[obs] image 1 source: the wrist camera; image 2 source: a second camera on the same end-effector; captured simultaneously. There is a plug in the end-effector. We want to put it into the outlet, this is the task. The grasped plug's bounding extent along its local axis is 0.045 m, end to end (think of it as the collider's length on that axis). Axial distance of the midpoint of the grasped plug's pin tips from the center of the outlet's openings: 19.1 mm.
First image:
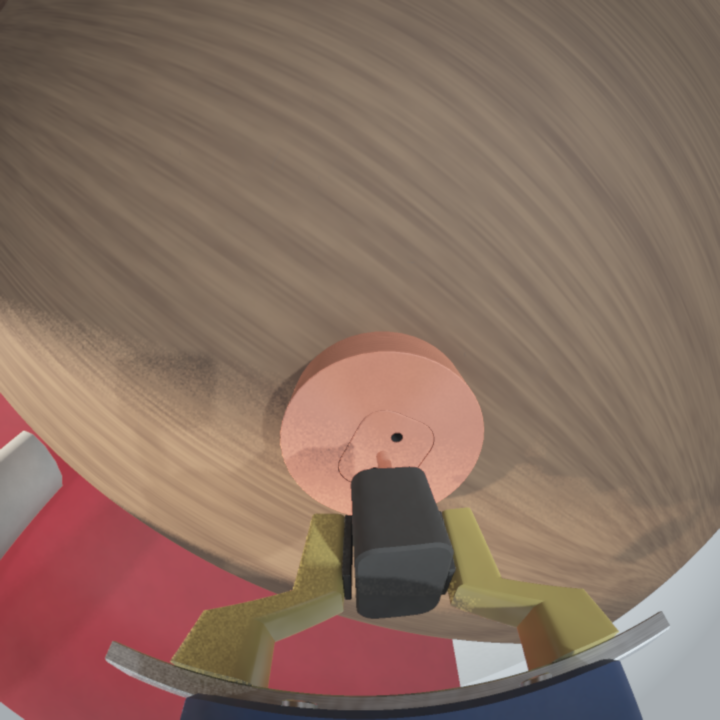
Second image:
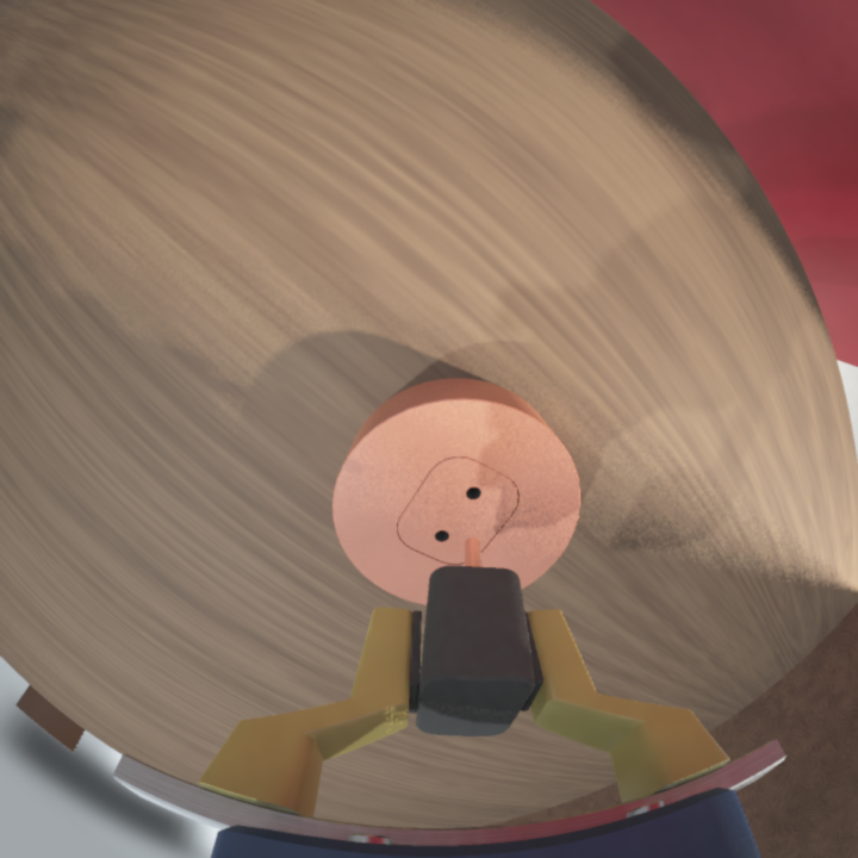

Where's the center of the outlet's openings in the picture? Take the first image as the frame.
(385, 455)
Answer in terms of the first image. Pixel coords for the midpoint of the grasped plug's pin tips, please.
(382, 478)
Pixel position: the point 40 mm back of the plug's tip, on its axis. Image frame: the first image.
(399, 572)
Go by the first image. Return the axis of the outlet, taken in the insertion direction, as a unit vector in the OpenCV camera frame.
[0.01, -0.36, 0.93]
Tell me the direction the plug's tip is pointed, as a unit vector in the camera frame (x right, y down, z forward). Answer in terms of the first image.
[-0.04, -0.29, 0.96]
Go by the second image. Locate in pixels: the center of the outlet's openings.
(457, 515)
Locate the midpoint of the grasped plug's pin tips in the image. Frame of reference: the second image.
(468, 566)
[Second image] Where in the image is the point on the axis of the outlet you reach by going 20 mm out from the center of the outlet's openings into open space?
(461, 555)
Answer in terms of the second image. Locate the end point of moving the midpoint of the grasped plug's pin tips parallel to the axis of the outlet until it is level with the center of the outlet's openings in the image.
(463, 528)
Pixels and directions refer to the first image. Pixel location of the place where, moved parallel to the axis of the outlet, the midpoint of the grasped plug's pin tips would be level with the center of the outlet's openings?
(379, 445)
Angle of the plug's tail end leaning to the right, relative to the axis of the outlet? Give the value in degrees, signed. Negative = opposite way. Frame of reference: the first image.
3
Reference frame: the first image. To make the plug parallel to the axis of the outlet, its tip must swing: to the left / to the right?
right
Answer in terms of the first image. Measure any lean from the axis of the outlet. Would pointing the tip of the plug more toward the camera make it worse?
No
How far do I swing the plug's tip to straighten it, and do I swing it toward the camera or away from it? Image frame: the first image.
4°, toward the camera
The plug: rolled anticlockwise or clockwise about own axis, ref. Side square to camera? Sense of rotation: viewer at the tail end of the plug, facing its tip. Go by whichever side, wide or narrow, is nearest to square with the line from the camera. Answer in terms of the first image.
clockwise
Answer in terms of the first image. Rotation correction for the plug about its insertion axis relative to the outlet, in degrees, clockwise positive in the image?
+26
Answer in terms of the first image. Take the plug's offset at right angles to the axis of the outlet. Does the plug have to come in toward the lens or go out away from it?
out
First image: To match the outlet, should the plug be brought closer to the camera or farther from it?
Farther
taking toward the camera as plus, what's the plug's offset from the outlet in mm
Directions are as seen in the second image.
-5 mm
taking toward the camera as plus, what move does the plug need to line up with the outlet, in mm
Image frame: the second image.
+5 mm
